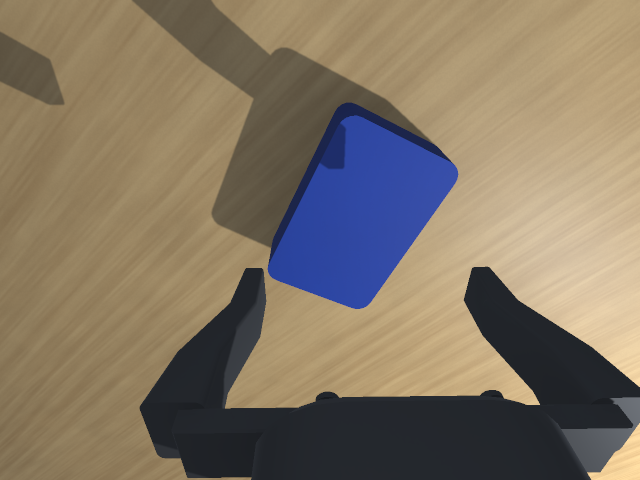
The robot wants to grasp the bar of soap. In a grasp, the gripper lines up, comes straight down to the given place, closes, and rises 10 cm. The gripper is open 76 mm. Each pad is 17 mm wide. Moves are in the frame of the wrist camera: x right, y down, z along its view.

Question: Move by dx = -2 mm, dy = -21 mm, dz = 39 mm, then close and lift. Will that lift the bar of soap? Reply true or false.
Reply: false

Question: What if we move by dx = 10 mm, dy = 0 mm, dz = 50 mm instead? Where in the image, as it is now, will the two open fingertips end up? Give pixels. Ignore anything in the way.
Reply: (299, 274) and (449, 273)

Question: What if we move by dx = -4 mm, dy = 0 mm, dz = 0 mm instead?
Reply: (253, 286) and (456, 284)

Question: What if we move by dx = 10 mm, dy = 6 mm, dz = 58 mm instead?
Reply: (300, 283) and (444, 282)

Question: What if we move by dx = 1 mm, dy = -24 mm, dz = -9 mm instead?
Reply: (263, 220) and (478, 219)

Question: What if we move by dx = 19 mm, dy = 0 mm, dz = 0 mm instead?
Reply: (314, 286) and (516, 284)

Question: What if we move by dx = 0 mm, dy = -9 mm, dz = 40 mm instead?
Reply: (277, 257) and (435, 256)

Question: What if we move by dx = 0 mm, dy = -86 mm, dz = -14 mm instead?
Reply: (258, 34) and (483, 35)

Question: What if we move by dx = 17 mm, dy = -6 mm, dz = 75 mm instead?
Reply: (314, 259) and (446, 259)
